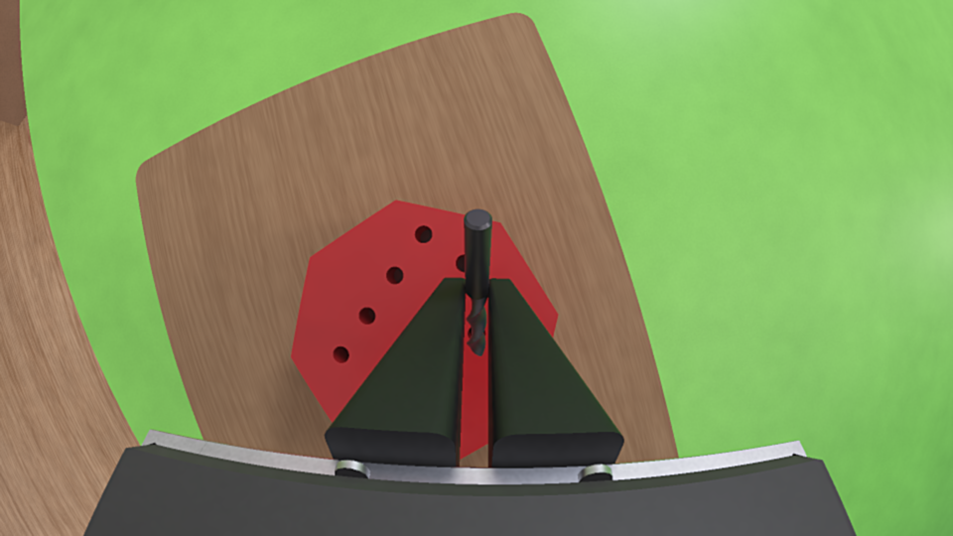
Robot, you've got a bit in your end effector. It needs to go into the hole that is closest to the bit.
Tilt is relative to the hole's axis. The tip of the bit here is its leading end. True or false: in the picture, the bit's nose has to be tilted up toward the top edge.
True
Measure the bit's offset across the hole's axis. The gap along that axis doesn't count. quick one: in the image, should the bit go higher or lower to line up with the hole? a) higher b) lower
a
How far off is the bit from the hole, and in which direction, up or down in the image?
2.8 mm down
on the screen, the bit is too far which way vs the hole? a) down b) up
a
